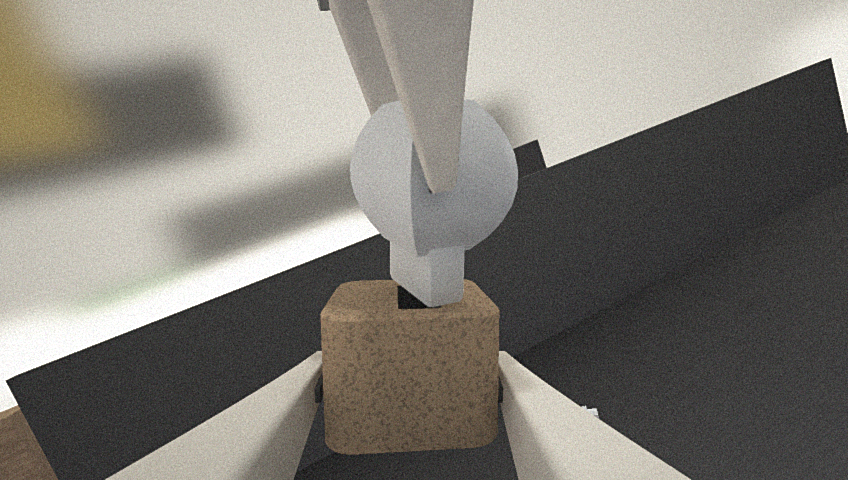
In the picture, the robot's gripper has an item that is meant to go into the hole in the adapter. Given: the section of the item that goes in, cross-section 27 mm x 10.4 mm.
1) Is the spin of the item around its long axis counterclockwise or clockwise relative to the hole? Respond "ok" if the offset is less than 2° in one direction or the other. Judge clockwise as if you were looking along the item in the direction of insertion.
Counterclockwise
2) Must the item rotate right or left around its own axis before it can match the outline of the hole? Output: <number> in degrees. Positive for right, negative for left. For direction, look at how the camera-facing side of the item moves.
-23
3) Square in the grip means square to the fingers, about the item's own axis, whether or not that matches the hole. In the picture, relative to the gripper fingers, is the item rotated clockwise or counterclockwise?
It's rotated counterclockwise.
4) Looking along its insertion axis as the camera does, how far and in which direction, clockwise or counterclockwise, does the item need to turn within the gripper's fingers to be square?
It needs to turn 17° clockwise in the fingers.
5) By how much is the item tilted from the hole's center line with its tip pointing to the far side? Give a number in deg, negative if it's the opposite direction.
8
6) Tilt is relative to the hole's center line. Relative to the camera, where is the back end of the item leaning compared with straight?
Toward the camera
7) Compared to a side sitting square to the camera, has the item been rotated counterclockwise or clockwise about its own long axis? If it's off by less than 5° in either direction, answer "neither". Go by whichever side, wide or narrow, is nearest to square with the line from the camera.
Counterclockwise
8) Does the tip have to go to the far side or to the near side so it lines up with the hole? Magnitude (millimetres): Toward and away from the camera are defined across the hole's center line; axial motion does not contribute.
Near side, 0.2 mm
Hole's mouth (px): [417, 295]
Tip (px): [423, 288]
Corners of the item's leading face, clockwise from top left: [390, 277], [419, 273], [462, 300], [429, 307]
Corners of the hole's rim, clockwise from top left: [397, 285], [431, 284], [442, 308], [397, 309]
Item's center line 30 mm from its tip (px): [424, 185]
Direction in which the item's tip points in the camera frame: [-0.01, 0.97, 0.24]
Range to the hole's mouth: 11.4 cm
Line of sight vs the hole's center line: 76°
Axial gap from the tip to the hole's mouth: 2.0 mm
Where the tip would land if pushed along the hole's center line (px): [423, 295]
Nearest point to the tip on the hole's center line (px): [417, 288]
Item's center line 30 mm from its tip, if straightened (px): [422, 184]
